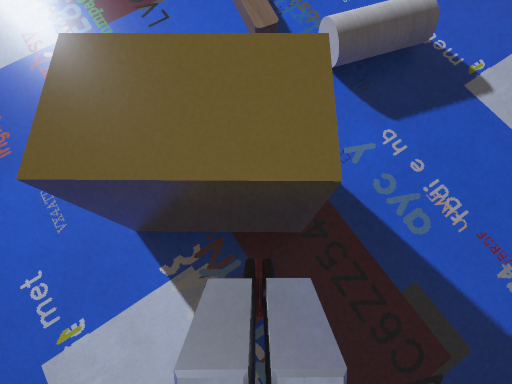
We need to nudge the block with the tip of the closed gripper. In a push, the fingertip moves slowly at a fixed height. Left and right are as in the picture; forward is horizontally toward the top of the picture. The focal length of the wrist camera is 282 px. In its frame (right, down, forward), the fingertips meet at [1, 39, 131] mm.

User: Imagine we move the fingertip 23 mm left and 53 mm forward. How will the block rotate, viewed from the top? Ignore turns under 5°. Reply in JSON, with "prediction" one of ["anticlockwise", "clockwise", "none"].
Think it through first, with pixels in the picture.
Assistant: The push goes from [259, 275] to [215, 170].
In the picture, it goes mostly up.
The center of mass is at [208, 156].
The push's line passes through the center of mass.
Pushing up, through the center of mass, slides it with almost no turn.
Answer: {"prediction": "none"}
